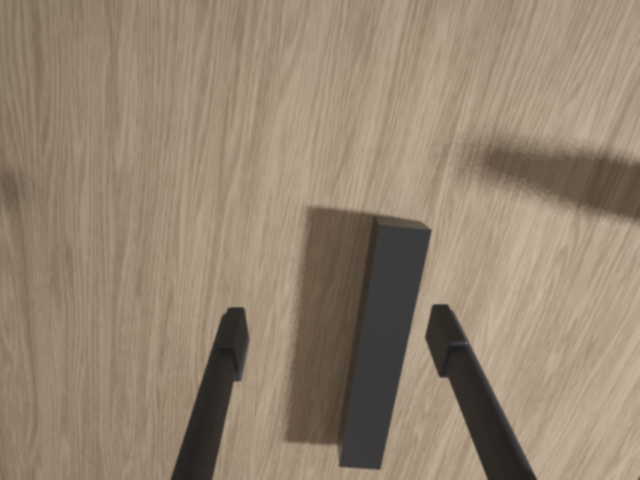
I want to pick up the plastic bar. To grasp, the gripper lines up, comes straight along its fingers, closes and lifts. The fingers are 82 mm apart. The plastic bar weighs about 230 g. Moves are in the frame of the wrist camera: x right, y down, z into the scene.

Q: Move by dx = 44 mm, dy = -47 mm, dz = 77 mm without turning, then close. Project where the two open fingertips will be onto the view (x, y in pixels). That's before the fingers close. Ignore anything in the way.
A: (336, 227) and (457, 225)

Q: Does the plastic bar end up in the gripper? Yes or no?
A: No
